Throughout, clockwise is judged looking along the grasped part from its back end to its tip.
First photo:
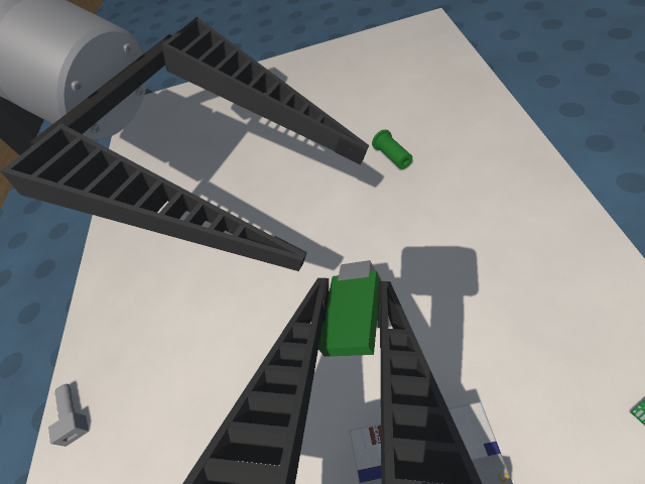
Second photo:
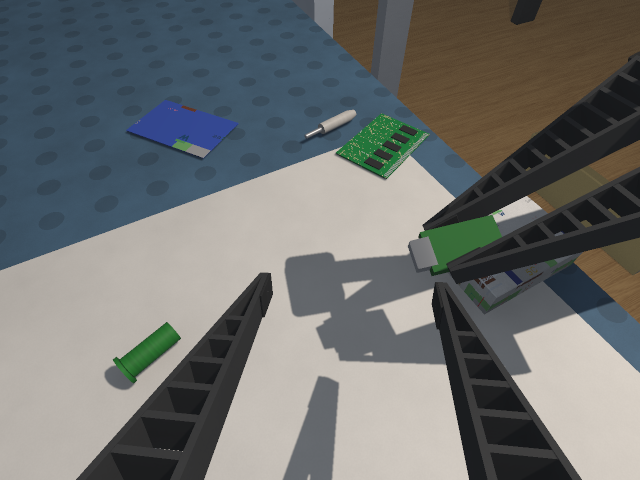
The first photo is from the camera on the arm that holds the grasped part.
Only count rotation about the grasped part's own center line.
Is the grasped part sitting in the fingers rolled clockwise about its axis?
No
